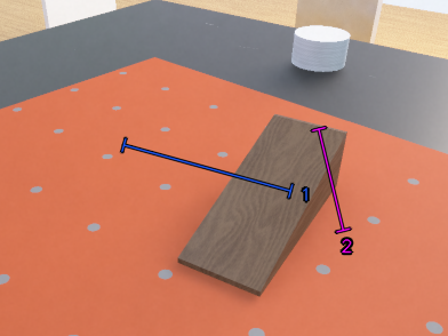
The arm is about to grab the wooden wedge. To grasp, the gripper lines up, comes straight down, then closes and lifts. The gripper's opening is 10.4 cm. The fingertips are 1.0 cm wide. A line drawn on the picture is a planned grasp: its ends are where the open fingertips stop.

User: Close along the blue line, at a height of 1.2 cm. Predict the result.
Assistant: A finger hits the wooden wedge on the way in.
